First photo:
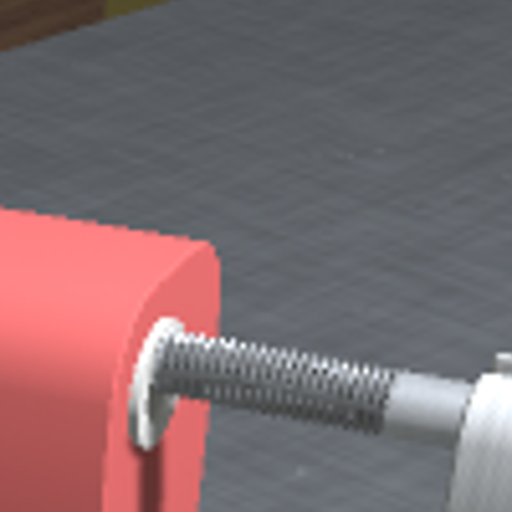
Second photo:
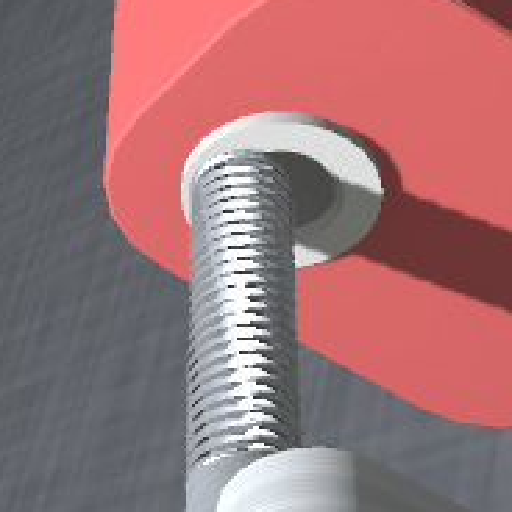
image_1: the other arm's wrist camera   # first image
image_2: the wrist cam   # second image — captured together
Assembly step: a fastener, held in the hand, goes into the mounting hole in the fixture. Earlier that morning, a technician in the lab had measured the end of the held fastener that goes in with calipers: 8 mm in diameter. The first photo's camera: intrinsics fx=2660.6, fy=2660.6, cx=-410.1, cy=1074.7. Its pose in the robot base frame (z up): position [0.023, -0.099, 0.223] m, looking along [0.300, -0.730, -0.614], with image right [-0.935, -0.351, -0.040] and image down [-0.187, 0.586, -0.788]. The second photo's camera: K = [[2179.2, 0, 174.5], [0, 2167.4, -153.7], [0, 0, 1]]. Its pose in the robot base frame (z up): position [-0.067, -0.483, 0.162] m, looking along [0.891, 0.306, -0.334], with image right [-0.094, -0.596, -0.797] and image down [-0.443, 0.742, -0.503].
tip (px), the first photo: (163, 361)
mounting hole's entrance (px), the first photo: (162, 384)
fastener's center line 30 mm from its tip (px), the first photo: (403, 406)
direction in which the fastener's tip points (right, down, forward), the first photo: [-0.85, -0.29, 0.43]
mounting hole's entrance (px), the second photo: (281, 197)
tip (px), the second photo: (241, 185)
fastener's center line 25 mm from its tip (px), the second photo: (243, 441)
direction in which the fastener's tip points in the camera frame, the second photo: [0.02, -0.57, 0.82]
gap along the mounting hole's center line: 0.2 mm
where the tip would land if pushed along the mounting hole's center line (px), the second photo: (241, 183)
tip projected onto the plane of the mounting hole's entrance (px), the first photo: (162, 361)
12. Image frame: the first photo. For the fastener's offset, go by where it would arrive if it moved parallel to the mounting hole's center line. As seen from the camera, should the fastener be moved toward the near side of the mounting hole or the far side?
far
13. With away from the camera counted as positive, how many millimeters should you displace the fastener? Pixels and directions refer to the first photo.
2.1 mm
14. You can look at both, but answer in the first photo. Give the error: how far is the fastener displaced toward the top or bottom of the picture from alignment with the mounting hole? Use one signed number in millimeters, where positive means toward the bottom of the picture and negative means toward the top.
-2.7 mm
